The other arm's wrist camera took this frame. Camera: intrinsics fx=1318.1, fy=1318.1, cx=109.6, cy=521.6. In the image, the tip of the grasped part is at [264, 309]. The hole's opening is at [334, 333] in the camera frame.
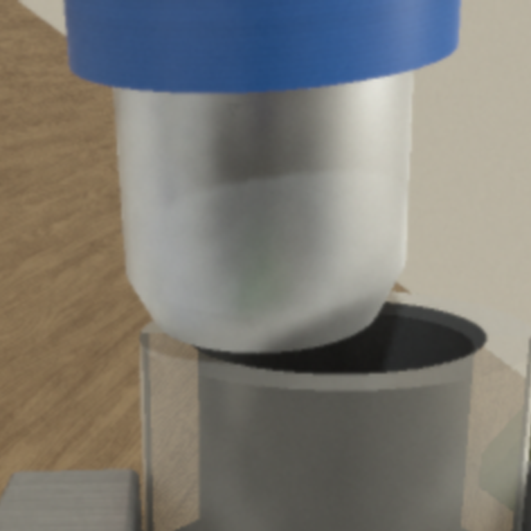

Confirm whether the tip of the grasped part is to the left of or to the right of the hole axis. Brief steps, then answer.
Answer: Tip at [264, 309], hole at [334, 333]
Gap along the axis ≈ 2.0 mm
Pushed straight in, it lands at [264, 336]
Its miss has a component of 69.9 px left
Scale that way ≈ 13.87 px/mm
Offset = 69.9 / 13.87 = 5.0 mm
Answer: left

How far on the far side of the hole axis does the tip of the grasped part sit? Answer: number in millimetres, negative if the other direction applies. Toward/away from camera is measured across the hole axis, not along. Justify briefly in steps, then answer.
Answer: Tip at [264, 309], hole at [334, 333]
Gap along the axis ≈ 2.0 mm
Pushed straight in, it lands at [264, 336]
Its miss has a component of 3.0 px to the near side
Scale that way ≈ 3.5 px/mm
Offset = 3.0 / 3.5 = 0.9 mm
Answer: -0.9

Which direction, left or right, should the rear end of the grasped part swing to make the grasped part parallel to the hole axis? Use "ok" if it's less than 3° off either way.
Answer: ok

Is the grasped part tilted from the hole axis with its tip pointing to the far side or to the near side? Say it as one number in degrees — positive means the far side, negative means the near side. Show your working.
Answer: If it were straight, the grasped part would be seen about 76° from end-on
It's seen about 69° from end-on
Its rear end leans 76 - 69 = 7° to the near side, so its tip points to the far side
Answer: 7
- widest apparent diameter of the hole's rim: 277 px
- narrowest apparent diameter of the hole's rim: 69 px
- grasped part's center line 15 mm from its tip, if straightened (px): [267, 92]
